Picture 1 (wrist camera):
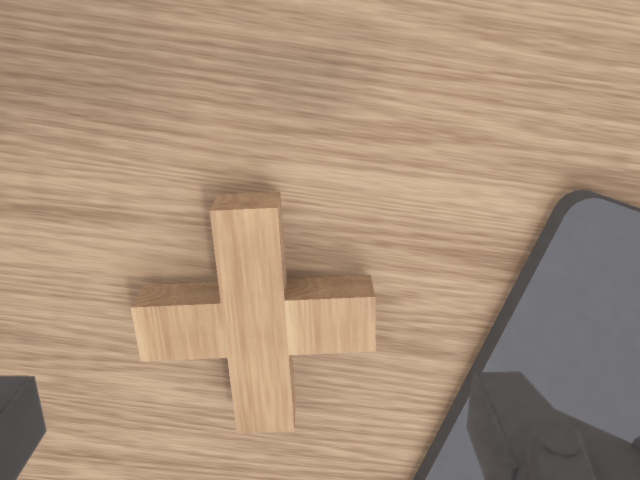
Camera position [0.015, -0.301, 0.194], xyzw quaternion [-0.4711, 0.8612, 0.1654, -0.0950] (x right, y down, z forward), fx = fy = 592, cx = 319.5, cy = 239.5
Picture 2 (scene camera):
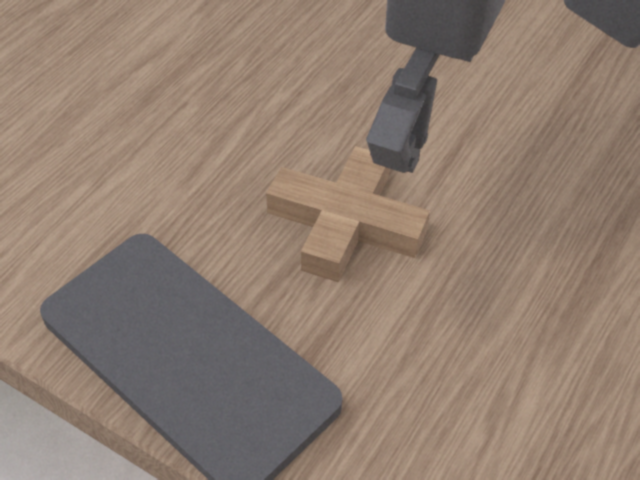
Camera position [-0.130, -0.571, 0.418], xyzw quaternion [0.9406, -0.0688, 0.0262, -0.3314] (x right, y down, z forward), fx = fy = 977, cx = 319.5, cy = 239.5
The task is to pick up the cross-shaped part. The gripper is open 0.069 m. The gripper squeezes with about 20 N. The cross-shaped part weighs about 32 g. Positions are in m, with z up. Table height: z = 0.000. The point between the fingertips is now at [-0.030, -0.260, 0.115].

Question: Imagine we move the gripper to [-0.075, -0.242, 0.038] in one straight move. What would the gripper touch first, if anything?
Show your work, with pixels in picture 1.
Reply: Path of the gripper's tip: [255, 402] to [311, 373]
Height above the table: 0.115 m to 0.038 m
Nothing is in the way.
Answer: Nothing
